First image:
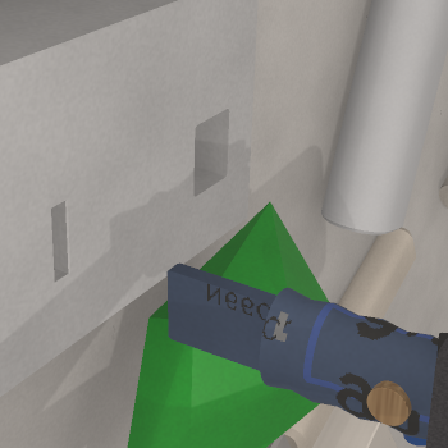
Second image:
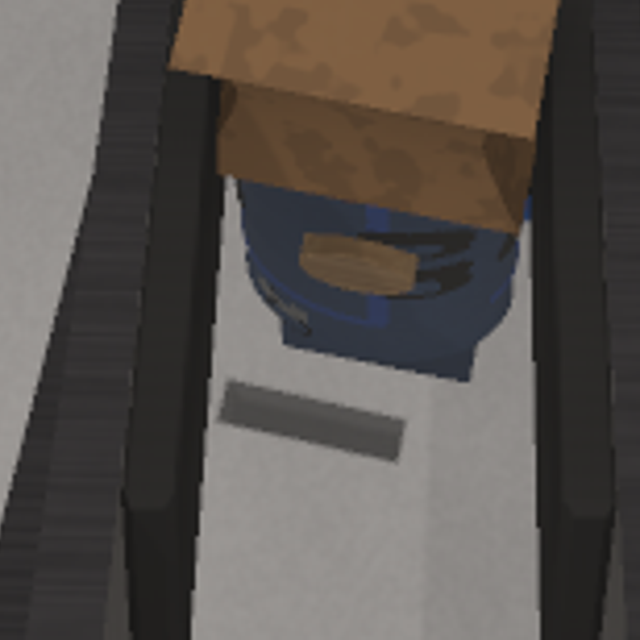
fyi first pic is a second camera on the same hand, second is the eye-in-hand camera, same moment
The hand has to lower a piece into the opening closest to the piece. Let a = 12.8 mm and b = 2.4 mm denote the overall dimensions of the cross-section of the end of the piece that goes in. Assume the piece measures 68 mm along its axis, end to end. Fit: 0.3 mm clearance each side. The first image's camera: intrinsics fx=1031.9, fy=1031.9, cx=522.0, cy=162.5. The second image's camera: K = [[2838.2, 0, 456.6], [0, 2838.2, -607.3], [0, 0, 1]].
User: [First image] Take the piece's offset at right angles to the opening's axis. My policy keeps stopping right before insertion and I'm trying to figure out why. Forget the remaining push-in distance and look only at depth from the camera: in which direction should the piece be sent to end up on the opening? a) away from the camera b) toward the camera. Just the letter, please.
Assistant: b
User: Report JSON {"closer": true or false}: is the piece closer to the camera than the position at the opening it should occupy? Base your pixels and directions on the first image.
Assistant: {"closer": false}
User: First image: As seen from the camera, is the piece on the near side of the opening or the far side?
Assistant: far
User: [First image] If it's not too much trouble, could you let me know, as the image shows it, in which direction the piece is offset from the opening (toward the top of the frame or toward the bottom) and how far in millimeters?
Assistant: Toward the bottom of the frame, 2.3 mm
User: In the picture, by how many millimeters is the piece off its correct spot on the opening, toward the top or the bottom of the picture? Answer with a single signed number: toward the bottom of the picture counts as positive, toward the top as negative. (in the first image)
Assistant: +2.3 mm
